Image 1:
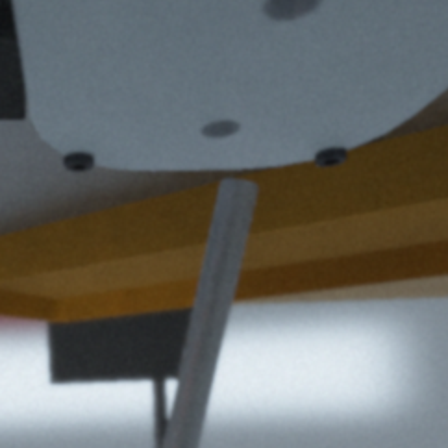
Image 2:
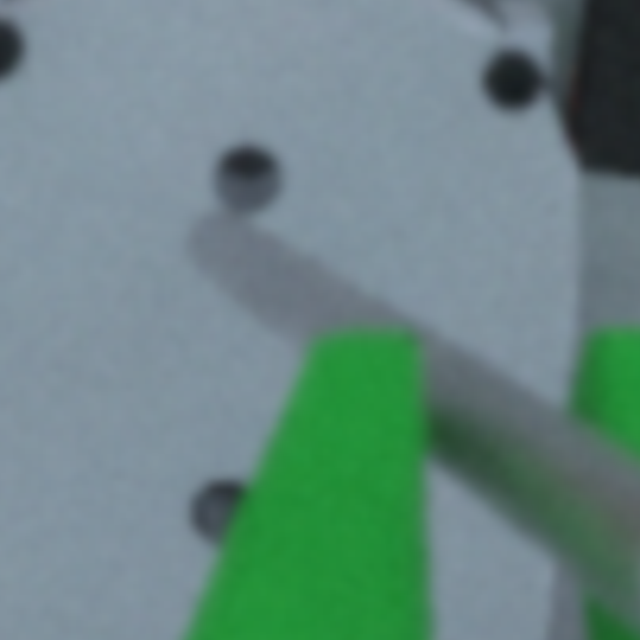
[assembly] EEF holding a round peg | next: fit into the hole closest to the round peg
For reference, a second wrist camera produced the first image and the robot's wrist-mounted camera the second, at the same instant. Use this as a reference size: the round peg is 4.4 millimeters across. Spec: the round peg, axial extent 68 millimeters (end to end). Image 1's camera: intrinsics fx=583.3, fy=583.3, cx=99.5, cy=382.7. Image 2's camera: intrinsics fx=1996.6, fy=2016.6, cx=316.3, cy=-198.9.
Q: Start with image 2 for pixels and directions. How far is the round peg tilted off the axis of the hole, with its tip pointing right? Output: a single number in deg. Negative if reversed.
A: -13

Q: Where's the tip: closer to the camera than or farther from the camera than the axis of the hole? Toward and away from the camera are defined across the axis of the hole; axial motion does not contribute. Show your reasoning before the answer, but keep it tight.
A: Image 2: tip at (221, 244), hole at (247, 179)
Image 1: tip at (240, 183), hole at (220, 129)
Let g be the gap along the axis, d the offset away from image 2's camera, and s the offset to the right in image 2
s ≈ -1.6 mm
In image 2 it looks 3.9 mm out along the axis: 0.31 g + 0.95 d + 0.02 s = 3.9
In image 1 it looks 6.0 mm out along the axis: 0.92 g - 0.38 d - 0.09 s = 6.0
Solving: g = 7.1 mm, d = 1.8 mm
=> farther

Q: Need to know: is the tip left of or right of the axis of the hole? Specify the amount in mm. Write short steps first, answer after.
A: Tip at (221, 244), hole at (247, 179)
Gap along the axis ≈ 7.1 mm
Pushed straight in, it lands at (222, 206)
Its miss has a component of 24.0 px left
Scale that way ≈ 15.23 px/mm
Offset = 24.0 / 15.23 = 1.6 mm
=> 1.6 mm left

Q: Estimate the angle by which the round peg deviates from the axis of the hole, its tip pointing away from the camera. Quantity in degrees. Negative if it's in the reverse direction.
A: 11

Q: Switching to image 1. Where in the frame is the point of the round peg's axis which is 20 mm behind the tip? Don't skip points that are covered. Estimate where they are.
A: (202, 350)

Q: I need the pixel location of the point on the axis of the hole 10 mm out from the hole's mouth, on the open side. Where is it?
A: (224, 212)

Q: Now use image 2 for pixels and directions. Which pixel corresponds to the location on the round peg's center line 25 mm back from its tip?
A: (327, 319)

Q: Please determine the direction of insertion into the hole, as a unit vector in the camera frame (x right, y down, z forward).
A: [-0.03, -0.13, 0.99]

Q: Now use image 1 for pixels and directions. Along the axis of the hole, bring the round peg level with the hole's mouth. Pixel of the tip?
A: (237, 122)

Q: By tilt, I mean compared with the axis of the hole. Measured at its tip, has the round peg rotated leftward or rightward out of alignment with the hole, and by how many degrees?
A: Rightward, 15°

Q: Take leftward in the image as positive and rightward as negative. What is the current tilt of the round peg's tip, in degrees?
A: -15°

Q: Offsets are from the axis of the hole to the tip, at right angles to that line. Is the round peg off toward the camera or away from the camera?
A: toward the camera

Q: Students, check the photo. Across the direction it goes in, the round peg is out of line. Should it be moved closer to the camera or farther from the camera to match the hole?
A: Farther
